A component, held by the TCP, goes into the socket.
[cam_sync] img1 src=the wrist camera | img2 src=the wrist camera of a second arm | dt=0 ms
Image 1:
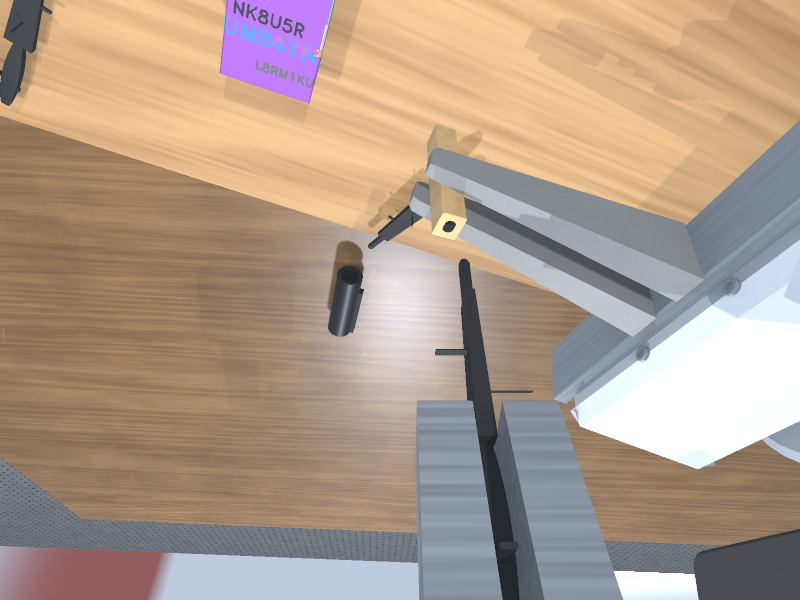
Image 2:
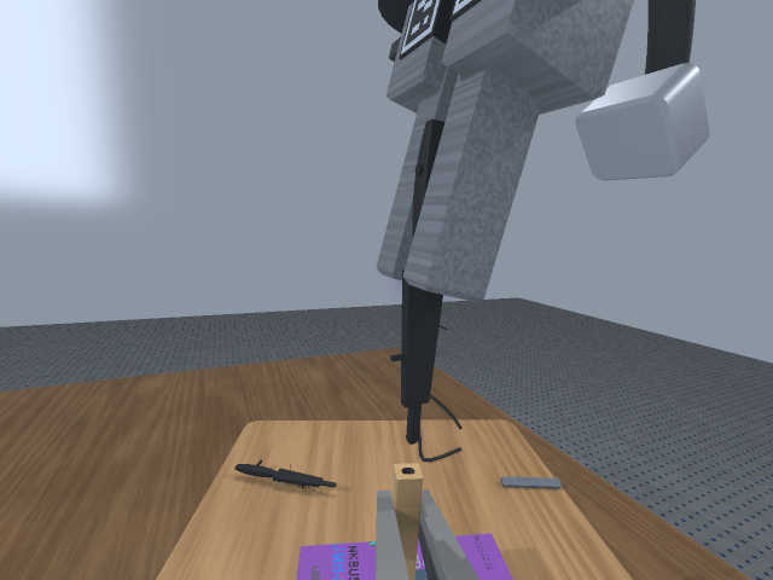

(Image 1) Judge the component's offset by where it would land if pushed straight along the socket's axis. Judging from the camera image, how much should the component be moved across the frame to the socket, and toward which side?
2.8 mm toward the left

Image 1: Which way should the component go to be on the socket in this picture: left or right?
left

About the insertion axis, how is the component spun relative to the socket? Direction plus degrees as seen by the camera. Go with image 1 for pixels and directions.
CCW 20°

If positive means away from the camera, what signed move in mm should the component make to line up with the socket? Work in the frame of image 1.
-1.6 mm
